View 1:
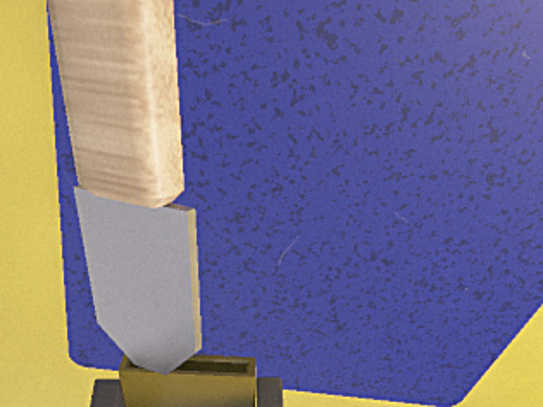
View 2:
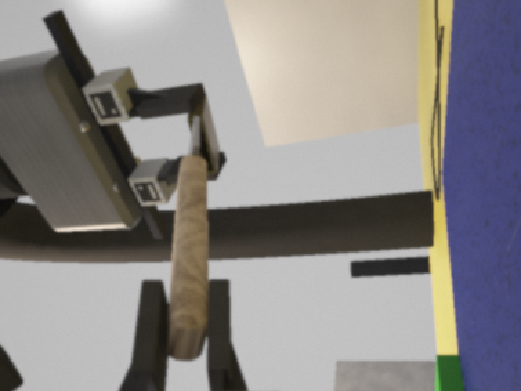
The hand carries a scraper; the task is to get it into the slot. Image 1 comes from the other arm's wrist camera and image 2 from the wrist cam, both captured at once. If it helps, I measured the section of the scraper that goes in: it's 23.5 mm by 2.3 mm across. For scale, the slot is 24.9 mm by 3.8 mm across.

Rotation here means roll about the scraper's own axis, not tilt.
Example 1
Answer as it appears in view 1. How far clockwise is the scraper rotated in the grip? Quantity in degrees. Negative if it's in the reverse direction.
+14

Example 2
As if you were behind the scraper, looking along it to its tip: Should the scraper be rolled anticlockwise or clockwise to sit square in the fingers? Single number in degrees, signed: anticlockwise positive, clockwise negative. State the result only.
+14

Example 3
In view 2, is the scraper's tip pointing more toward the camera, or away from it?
Away
